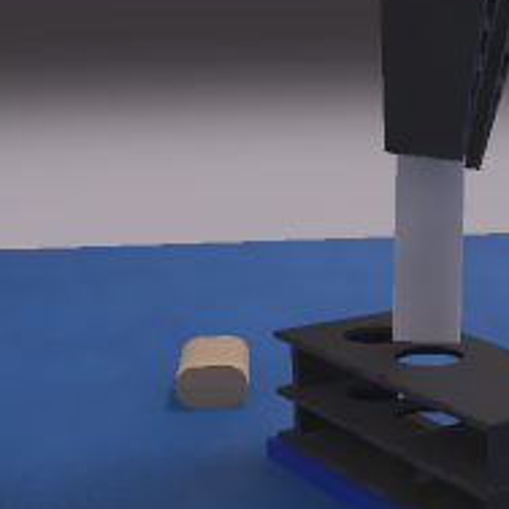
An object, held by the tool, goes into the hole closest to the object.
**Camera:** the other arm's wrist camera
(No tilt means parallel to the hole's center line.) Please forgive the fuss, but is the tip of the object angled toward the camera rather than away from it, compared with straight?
Yes

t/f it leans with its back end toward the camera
false

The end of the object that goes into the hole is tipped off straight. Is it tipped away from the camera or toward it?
toward

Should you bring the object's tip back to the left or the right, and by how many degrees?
The right, 2°

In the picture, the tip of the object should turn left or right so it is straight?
right
